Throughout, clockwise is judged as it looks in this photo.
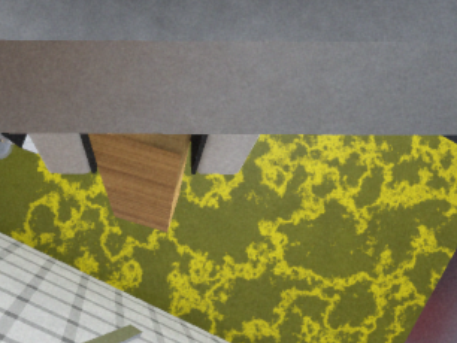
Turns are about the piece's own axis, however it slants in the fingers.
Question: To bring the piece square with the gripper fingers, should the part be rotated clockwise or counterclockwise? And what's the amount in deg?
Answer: Counterclockwise, 17°
